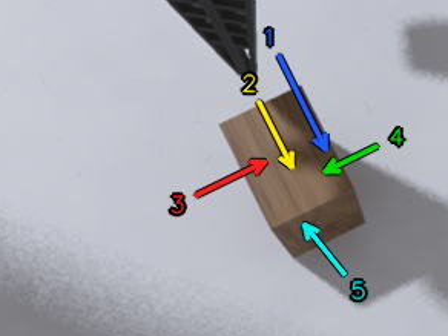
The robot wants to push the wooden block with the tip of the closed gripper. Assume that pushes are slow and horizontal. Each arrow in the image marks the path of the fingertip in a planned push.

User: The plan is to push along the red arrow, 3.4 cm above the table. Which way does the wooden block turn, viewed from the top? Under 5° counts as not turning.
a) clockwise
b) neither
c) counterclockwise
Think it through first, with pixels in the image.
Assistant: The push goes from (196, 194) to (264, 161).
In the image, it goes mostly right.
The center of mass is at (296, 176). Projected to the push's height, it's at (293, 170).
The push's line passes above the center of mass.
Pushing right, above the center of mass, turns it clockwise.
Answer: a
